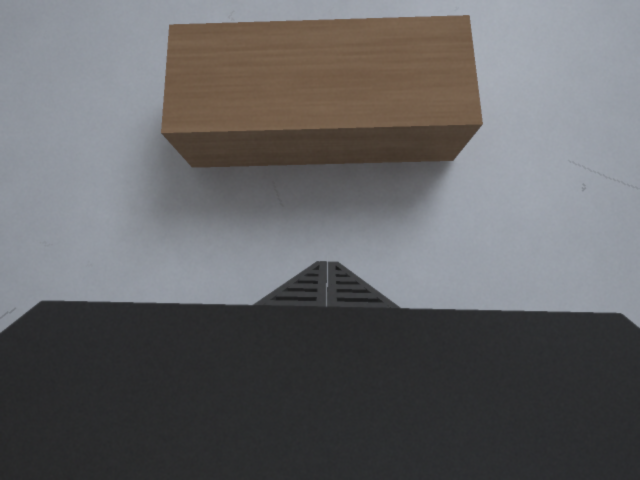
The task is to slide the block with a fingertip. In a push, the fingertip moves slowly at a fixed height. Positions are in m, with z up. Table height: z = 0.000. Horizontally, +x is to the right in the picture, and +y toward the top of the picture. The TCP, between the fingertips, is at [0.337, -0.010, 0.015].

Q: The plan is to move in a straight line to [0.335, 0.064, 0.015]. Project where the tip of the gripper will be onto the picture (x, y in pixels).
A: [321, 92]

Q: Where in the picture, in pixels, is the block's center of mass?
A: [320, 97]

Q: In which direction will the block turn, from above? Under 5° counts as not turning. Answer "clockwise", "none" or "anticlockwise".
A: none

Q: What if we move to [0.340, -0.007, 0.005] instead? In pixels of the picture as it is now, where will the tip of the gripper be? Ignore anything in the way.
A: [334, 276]

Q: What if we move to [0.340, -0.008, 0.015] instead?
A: [335, 277]
